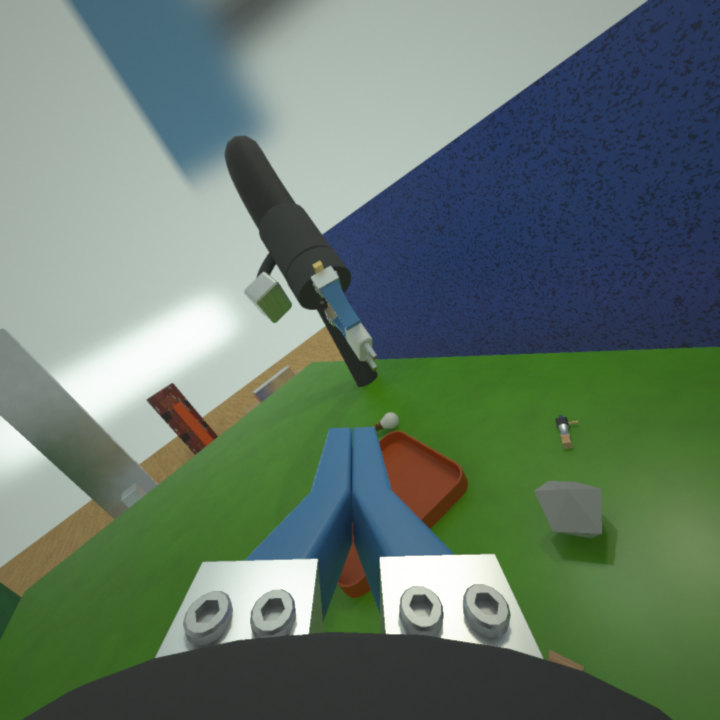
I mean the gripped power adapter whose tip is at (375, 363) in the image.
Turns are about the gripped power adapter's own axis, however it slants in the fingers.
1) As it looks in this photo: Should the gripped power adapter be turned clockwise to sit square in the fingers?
No
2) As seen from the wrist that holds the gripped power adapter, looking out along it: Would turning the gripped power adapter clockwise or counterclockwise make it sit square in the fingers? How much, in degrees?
7 degrees clockwise
